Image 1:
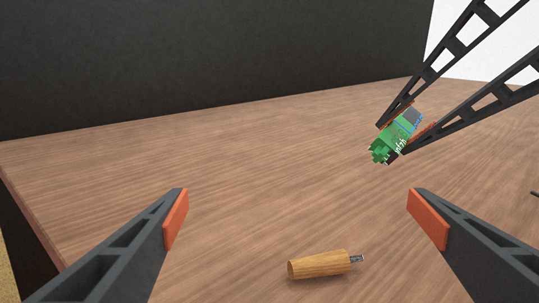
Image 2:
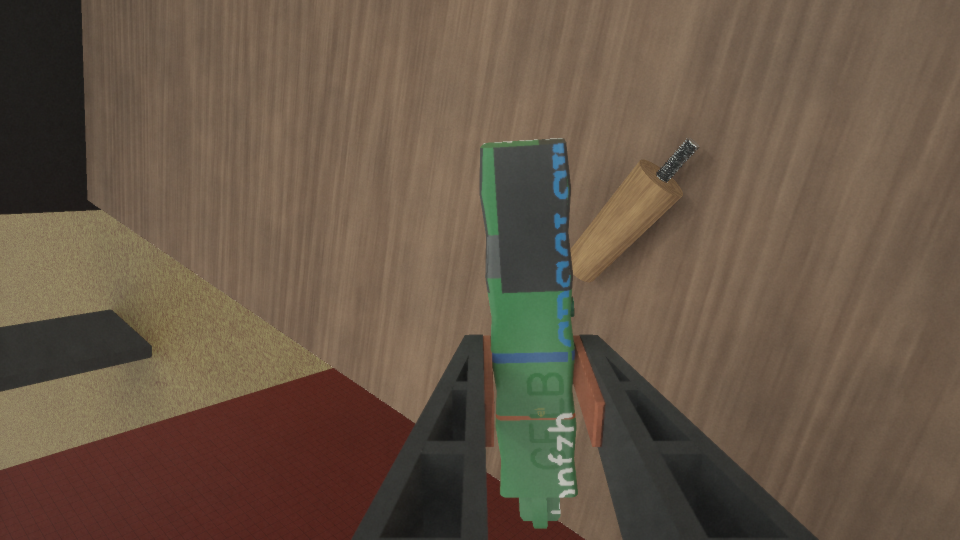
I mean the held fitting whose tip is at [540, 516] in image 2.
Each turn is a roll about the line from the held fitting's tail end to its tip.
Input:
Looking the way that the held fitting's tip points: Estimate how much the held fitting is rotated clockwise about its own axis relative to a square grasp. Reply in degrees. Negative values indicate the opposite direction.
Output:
5
